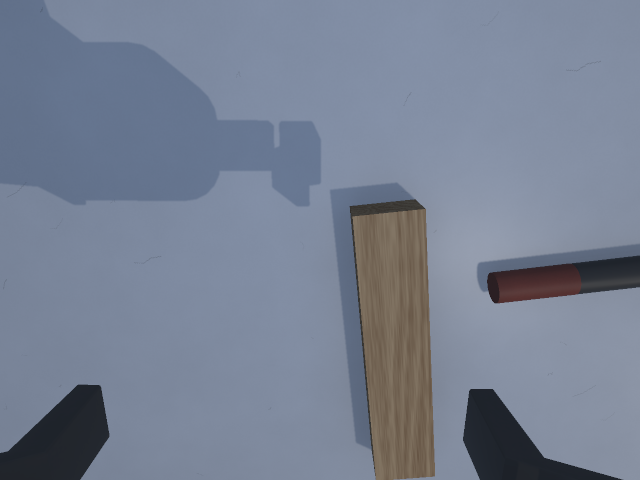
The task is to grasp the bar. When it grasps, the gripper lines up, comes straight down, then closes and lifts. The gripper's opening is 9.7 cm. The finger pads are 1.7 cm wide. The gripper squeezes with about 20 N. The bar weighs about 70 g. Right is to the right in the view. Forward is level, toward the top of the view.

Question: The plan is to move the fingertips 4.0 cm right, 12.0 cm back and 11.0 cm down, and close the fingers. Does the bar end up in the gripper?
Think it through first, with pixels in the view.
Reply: Open fingertips: (292, 452) and (451, 454)
Their height above the table: 0.3 cm
Way in: clear.
The fingers overlap it by 1.9 cm from their tips.
Width at the pads: 3.3 cm
Once gripped, the pads press on it head-on.
Weight: about 70 g
Center of mass: (394, 347), 7.5 cm horizontally from the middle of where it's gripped
The pads can hold that.
Answer: Yes

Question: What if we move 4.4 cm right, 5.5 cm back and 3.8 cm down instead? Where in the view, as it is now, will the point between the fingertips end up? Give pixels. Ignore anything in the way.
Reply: (408, 463)

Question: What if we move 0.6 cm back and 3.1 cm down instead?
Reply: (293, 365)

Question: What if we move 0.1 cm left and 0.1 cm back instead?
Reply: (283, 416)

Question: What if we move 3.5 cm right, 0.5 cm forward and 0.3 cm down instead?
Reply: (414, 391)

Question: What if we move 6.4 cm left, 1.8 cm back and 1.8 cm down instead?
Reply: (96, 419)

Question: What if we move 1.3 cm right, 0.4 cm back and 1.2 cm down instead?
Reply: (332, 399)

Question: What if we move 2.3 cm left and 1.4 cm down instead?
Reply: (213, 380)
